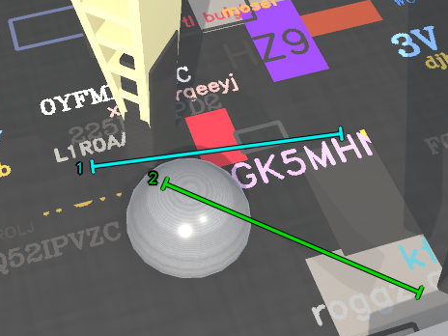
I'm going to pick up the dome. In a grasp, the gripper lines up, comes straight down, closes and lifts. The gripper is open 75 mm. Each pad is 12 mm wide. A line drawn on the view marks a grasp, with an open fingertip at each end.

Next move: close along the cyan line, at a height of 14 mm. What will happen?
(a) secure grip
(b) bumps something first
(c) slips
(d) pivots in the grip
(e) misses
c
